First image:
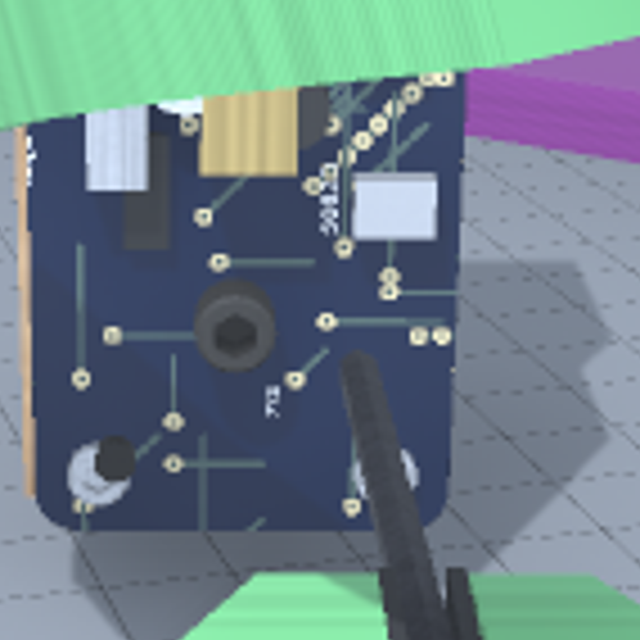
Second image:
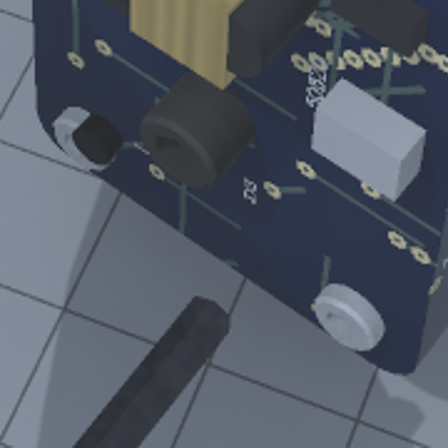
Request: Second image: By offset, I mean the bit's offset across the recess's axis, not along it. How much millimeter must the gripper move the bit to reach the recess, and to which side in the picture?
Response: 8.7 mm to the left
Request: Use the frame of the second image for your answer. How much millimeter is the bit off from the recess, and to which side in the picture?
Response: 8.7 mm to the right
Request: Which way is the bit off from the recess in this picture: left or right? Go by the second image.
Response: right
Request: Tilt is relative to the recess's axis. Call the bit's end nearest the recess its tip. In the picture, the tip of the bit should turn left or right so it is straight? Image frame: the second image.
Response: right
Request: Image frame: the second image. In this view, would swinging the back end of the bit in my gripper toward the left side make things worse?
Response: No
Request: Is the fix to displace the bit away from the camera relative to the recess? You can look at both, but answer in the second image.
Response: Yes
